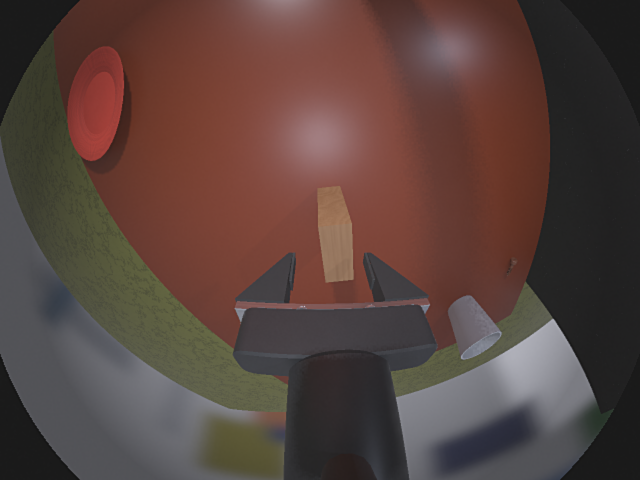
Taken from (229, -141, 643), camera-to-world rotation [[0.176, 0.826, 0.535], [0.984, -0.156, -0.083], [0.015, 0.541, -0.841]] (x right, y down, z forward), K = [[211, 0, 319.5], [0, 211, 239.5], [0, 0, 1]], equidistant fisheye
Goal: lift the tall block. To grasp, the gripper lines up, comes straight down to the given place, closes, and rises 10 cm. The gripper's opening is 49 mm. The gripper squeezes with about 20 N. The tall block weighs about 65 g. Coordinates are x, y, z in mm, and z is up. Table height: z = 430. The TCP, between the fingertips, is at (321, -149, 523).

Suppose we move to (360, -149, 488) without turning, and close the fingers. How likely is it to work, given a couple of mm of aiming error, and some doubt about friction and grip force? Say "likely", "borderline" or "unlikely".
borderline

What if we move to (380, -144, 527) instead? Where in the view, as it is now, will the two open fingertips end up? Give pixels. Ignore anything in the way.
(317, 310) and (371, 309)

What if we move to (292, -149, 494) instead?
(289, 203) and (353, 204)

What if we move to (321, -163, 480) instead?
(283, 230) and (338, 230)

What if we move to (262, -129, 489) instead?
(308, 160) and (373, 162)
